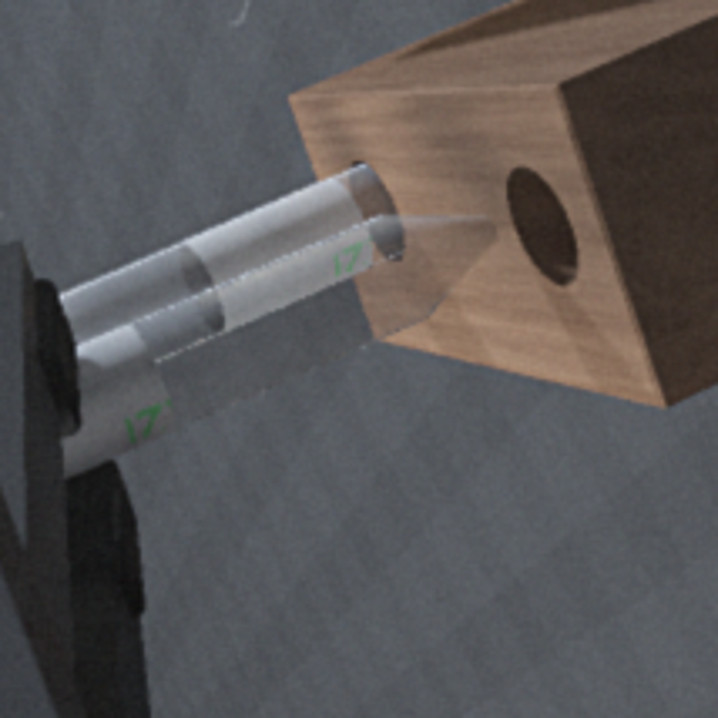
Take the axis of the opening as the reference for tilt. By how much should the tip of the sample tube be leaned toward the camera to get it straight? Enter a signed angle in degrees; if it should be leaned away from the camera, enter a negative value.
-2°
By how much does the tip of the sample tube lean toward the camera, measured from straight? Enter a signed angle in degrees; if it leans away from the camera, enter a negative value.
2°
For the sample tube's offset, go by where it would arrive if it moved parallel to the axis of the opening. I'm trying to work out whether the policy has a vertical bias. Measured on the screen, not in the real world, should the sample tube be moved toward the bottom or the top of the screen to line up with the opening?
Bottom
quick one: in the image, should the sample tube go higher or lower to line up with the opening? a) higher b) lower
b
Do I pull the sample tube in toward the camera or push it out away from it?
Pull it in toward the camera, 6.2 mm.
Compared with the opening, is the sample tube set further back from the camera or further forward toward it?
Further back
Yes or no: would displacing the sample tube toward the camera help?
Yes
